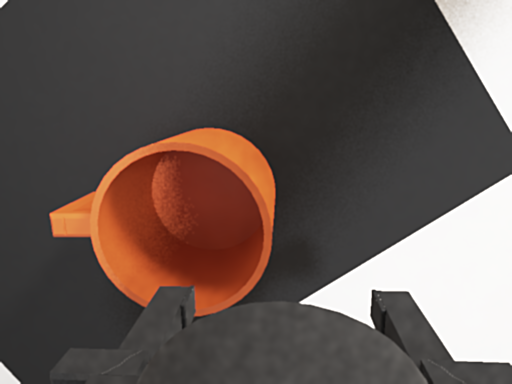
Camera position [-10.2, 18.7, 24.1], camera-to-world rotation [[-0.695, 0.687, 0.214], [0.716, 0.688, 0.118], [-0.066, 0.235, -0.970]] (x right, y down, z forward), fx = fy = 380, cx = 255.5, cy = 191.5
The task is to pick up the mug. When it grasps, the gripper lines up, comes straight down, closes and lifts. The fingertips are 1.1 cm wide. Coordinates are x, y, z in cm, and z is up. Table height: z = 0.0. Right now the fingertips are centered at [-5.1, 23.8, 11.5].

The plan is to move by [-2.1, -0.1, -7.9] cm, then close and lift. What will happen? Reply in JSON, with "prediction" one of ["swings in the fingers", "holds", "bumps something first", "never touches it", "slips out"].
{"prediction": "holds"}

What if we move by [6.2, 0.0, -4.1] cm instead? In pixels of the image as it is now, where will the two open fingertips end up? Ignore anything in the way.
[133, 333] and [258, 336]

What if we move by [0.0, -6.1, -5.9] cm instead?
[132, 160] and [259, 159]
